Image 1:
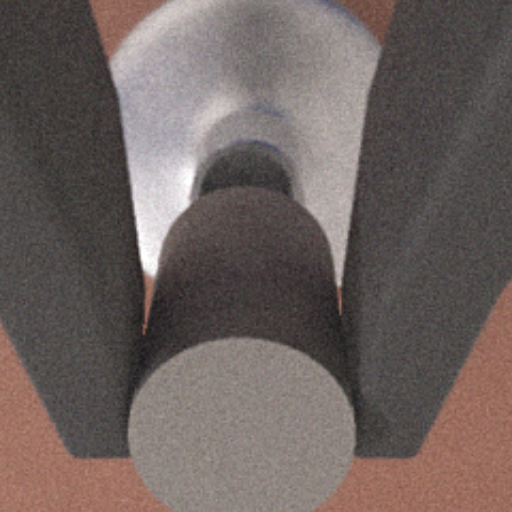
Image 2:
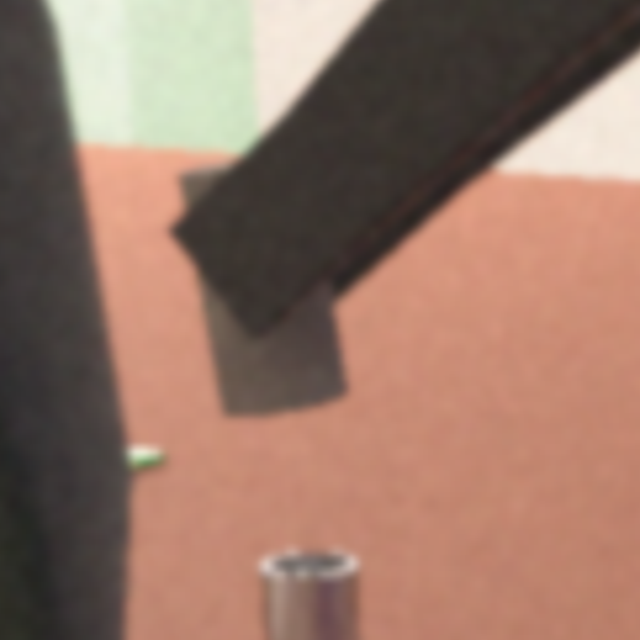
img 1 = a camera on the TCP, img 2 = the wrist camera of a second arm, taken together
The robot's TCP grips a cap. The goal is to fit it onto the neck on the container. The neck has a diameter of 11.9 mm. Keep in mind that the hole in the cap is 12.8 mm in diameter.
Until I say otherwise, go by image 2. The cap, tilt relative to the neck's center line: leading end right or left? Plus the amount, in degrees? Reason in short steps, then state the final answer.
Leading end at (286, 404)
10 mm back along its center line: (270, 319)
If it were straight, that would be at (281, 318)
The difference has a component of 11.2 px left
At about 8.59 px/mm, that's 11.2 / 8.59 = 1.3 mm
Its rear end leans asin(1.3 / 10) = 7° that way, so its leading end points right
Final answer: 7° right

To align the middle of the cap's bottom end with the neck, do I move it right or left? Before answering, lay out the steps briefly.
Leading end at (286, 404), neck at (309, 563)
Gap along the axis ≈ 19.1 mm
Pushed straight on, it lands at (293, 562)
Its miss has a component of 15.4 px left
Scale that way ≈ 8.3 px/mm
Offset = 15.4 / 8.3 = 1.9 mm
Final answer: Right

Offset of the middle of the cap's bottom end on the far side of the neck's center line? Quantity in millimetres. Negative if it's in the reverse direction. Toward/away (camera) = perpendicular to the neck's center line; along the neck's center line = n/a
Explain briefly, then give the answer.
Image 2: leading end at (286, 404), neck at (309, 563)
Image 1: leading end at (245, 270), neck at (246, 199)
Let g be the gap along the axis, d the offset away from image 2's camera, and s the offset to the right in image 2
s ≈ -1.8 mm
In image 2 it looks 18.6 mm out along the axis: 0.97 g + 0.25 d = 18.6
In image 1 it looks 0.5 mm across the axis (right is positive): -0.87 d - 0.48 s = 0.5
Solving: g = 19.1 mm, d = 0.4 mm
Final answer: 0.4
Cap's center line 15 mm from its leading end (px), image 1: (243, 350)
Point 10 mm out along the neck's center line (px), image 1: (244, 223)
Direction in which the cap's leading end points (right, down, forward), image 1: [0.01, -0.57, 0.82]
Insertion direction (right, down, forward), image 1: [0.02, -0.45, 0.89]
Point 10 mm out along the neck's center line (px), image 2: (305, 480)
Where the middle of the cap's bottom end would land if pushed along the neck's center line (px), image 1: (249, 218)

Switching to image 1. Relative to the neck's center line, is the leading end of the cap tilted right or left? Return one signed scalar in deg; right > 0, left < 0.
-1
